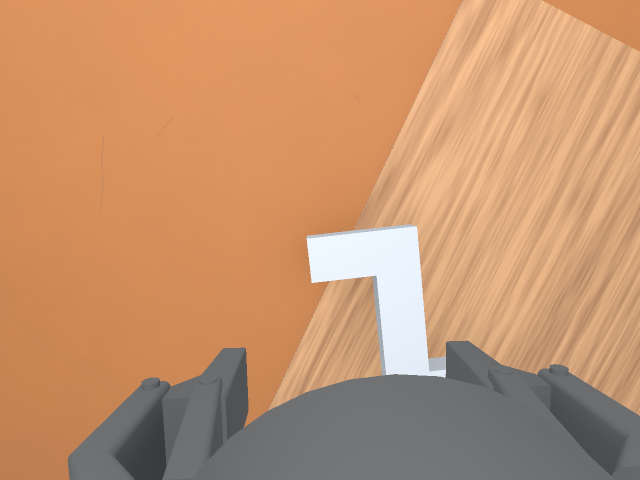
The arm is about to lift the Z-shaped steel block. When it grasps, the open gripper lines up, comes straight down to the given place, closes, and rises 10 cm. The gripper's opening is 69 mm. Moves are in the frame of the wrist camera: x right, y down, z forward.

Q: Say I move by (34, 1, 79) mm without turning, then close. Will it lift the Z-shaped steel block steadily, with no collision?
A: Yes.

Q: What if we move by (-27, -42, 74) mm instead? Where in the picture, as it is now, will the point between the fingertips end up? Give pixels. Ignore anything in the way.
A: (286, 250)

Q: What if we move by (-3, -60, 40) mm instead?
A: (334, 212)

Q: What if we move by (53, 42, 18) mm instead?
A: (479, 469)

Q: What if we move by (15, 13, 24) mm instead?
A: (381, 387)

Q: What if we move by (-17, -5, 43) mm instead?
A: (303, 333)

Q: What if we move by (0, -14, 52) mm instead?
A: (339, 310)
